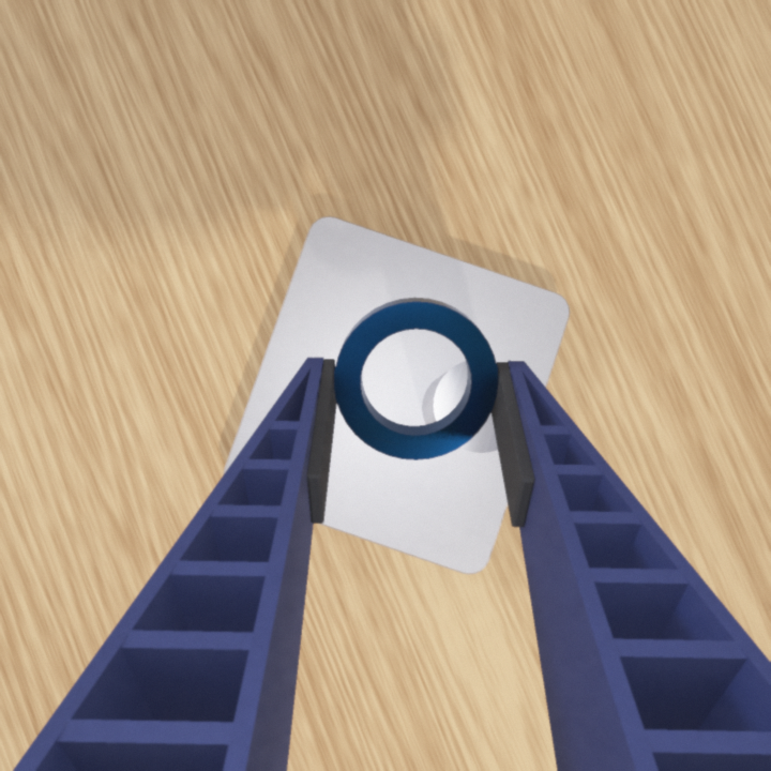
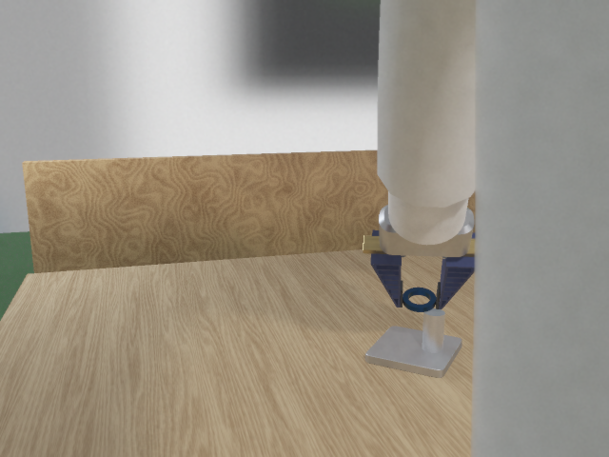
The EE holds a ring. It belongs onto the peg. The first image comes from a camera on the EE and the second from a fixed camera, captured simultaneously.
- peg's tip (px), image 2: [434, 312]
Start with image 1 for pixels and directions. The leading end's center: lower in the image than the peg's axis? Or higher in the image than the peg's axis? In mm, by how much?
5.9 mm higher
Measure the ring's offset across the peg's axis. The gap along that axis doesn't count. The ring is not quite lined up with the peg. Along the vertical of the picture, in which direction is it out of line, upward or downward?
Upward
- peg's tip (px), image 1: [481, 405]
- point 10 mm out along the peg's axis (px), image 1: [489, 404]
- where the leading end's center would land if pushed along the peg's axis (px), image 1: [412, 378]
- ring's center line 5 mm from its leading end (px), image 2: [419, 297]
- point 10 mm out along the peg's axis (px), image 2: [434, 302]
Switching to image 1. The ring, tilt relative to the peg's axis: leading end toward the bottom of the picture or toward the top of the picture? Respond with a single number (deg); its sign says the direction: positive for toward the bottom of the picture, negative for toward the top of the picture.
-19
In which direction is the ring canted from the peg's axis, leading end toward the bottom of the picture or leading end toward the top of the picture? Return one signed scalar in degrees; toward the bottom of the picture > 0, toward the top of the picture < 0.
-19
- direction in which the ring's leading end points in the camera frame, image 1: [0.01, -0.27, 0.96]
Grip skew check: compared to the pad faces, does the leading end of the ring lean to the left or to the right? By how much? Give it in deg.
0°
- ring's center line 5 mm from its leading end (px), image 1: [415, 382]
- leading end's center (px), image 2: [419, 301]
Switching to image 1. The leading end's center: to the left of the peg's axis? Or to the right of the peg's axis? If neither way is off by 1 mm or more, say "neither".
left
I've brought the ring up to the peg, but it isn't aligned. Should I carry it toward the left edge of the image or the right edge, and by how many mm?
The right edge, 14.8 mm
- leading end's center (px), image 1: [414, 376]
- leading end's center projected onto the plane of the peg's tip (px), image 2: [418, 309]
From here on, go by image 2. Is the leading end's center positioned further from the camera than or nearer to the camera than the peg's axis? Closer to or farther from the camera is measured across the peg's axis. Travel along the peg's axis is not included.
further
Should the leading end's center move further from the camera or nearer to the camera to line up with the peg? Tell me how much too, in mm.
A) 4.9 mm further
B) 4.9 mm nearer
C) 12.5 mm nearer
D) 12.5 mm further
B
